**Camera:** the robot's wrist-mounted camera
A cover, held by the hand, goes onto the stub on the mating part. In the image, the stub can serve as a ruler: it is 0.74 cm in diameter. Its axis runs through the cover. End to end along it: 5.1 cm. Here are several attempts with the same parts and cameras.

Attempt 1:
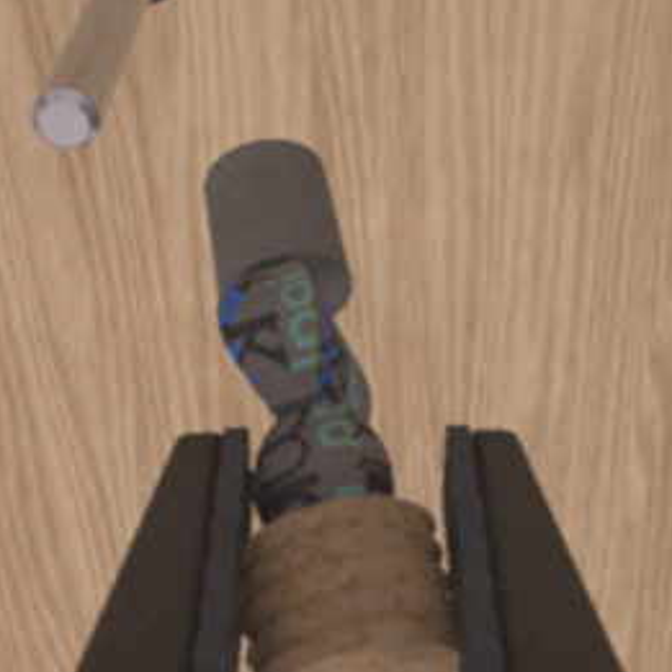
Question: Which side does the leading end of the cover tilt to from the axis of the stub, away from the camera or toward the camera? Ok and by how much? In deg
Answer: 11 deg toward
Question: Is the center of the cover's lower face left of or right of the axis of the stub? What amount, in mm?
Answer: 21.6 mm right
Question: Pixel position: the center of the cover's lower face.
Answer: (264, 180)
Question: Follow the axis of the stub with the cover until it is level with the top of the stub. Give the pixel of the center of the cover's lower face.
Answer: (266, 167)
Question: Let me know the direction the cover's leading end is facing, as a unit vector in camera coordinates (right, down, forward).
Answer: [-0.20, -0.69, 0.69]
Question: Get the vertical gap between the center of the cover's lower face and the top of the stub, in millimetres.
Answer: 2.7

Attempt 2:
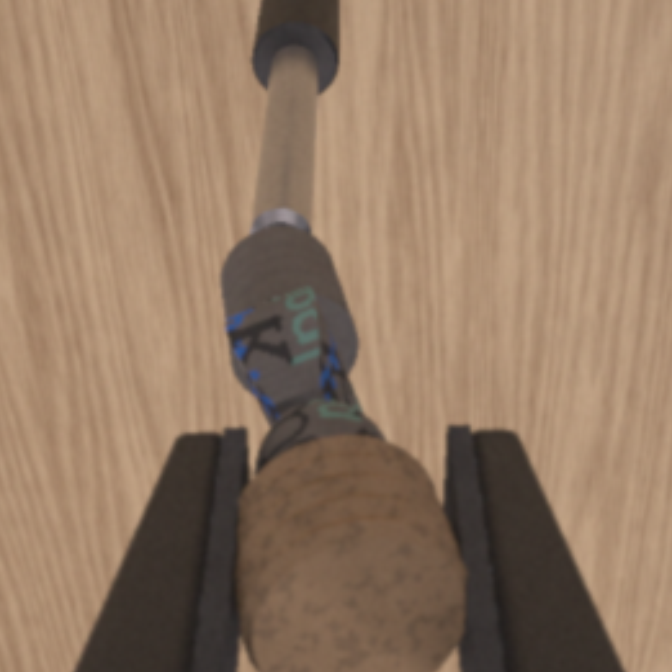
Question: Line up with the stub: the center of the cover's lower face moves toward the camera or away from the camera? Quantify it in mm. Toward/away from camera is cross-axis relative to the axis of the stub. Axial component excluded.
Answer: 0.0 mm
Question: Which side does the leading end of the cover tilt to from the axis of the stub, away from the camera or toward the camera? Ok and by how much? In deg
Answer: 10 deg away
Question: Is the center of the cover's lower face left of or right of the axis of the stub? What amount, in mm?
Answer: 0.0 mm
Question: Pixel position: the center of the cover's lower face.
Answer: (277, 277)
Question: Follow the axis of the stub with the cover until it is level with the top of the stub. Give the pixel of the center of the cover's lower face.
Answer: (280, 239)
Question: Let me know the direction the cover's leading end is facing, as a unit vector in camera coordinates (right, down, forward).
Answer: [-0.18, -0.35, 0.92]
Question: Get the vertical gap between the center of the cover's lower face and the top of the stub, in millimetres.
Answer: 7.2
